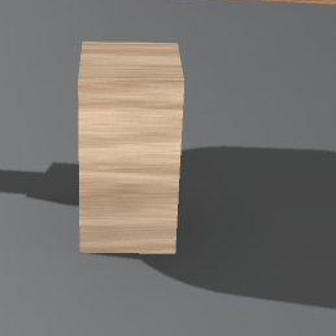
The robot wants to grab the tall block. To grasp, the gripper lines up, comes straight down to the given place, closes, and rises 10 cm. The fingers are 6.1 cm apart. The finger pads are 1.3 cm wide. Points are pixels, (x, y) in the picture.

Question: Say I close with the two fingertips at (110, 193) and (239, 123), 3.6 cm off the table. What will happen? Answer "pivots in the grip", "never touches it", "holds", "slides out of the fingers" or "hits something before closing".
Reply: slides out of the fingers
